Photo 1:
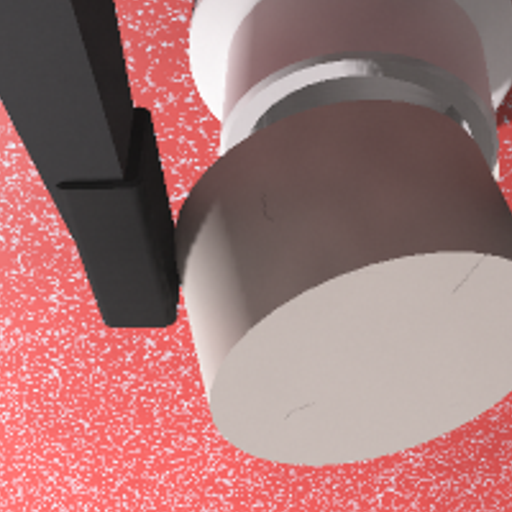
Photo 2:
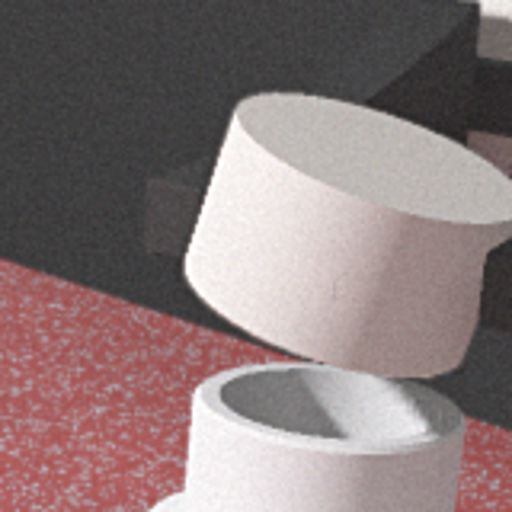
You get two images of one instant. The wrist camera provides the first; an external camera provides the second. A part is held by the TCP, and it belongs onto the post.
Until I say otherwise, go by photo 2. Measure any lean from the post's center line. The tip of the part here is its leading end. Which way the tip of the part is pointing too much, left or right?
It points too much to the left.

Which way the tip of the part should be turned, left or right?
It should be turned to the right.

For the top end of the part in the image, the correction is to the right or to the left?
left

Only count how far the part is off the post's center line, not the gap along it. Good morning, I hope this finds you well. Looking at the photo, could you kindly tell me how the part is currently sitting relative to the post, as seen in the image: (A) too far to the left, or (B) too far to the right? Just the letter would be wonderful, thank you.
A

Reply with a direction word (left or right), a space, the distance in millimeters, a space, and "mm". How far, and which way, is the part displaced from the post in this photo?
left 2.5 mm

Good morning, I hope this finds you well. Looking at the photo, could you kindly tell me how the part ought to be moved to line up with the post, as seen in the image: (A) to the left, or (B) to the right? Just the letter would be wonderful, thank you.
B

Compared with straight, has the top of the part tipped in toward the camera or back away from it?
It has tipped 6 degrees in toward the camera.

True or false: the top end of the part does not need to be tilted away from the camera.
False

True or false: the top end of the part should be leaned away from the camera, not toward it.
True

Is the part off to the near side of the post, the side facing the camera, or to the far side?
far

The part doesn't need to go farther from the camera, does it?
No, it doesn't.
